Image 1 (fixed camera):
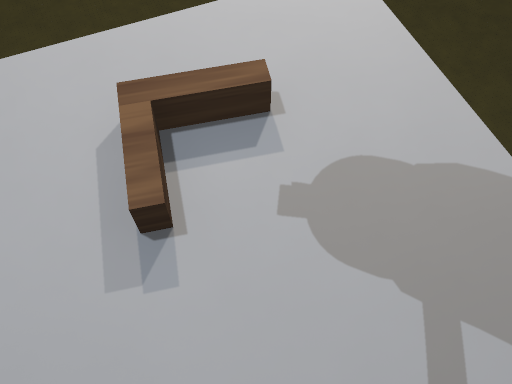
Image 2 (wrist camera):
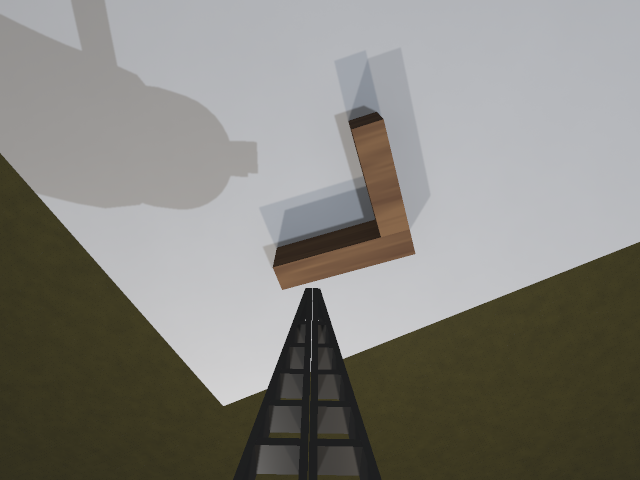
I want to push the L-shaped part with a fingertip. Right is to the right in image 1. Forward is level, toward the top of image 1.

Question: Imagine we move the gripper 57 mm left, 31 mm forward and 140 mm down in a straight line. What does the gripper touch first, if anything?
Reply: The L-shaped part
